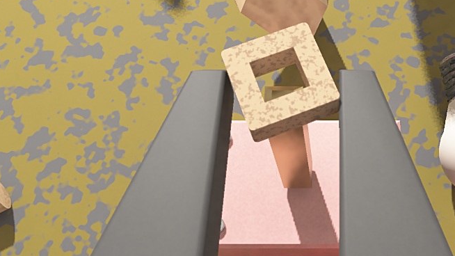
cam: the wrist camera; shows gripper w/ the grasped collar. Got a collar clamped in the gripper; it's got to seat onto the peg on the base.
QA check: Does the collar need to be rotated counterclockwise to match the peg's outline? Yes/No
No

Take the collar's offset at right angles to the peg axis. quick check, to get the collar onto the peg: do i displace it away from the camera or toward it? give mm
toward the camera, 1.2 mm

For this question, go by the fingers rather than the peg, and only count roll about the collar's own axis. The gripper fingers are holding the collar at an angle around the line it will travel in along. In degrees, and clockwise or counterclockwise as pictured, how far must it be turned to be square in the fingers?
22 degrees, clockwise

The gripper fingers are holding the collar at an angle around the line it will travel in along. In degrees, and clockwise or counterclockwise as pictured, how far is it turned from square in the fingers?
22 degrees, counterclockwise

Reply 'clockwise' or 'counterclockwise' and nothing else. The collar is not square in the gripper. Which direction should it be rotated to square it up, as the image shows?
clockwise
